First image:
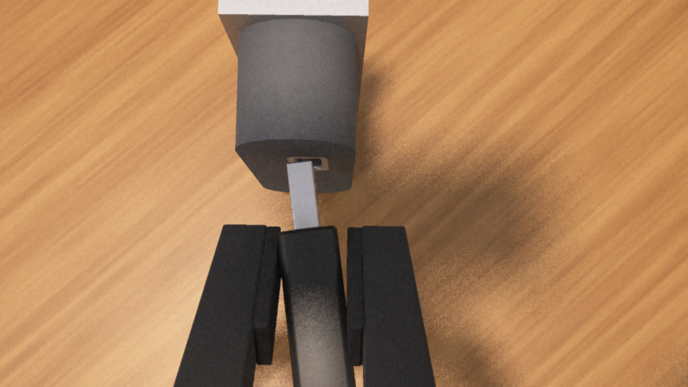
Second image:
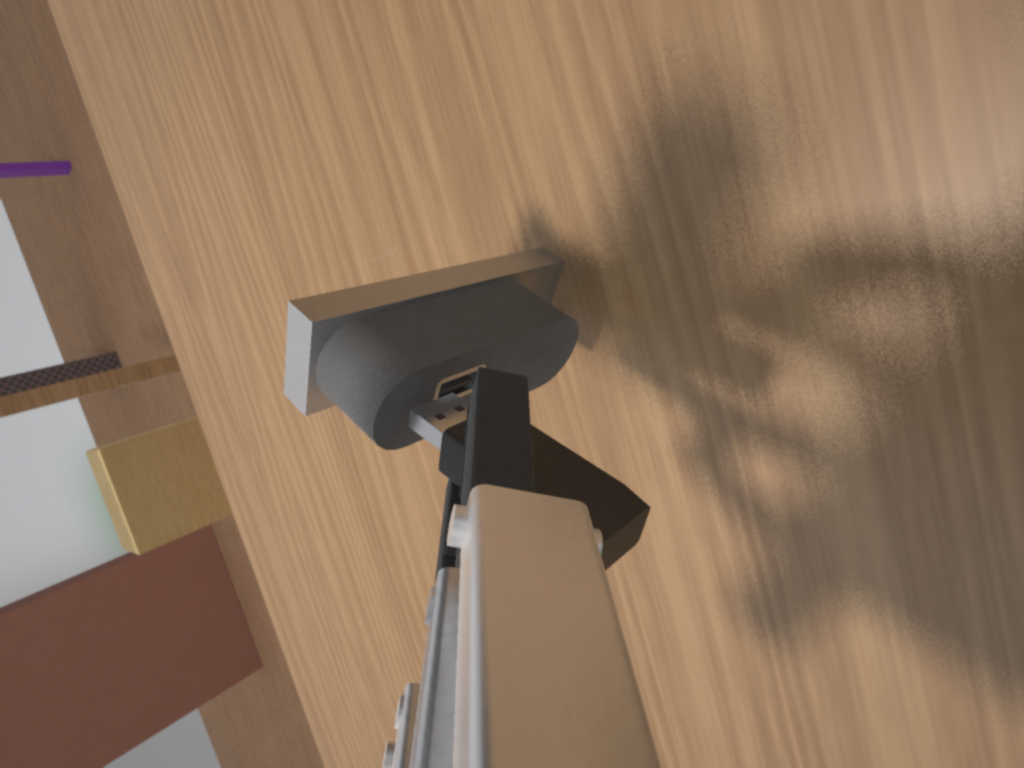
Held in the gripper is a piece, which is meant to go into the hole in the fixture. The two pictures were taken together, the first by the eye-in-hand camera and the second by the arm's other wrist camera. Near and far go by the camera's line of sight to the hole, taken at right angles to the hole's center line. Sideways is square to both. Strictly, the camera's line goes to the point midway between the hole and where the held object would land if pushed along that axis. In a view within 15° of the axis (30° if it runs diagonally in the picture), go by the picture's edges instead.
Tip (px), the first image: (300, 167)
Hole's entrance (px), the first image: (308, 164)
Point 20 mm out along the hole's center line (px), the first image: (307, 265)
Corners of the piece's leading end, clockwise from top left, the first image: (286, 162), (311, 159), (314, 171), (291, 173)
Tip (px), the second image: (430, 409)
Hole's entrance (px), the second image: (460, 385)
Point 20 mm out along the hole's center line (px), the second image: (523, 437)
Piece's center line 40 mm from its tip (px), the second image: (578, 512)
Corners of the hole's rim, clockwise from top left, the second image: (440, 383), (482, 368), (477, 386), (436, 402)
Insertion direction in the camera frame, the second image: [-0.70, -0.55, 0.46]
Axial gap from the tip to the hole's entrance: 2.4 mm
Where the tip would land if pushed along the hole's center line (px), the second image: (423, 402)
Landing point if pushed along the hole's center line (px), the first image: (301, 154)
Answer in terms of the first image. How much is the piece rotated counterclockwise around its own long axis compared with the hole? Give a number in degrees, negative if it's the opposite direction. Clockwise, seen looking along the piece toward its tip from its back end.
0
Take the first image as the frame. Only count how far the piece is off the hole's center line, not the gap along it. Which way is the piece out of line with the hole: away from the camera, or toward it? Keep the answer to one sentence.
It is out of line toward the camera.
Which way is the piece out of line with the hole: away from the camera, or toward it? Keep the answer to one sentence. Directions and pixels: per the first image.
It is out of line toward the camera.
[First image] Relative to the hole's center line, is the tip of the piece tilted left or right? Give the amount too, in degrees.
Left, 7°
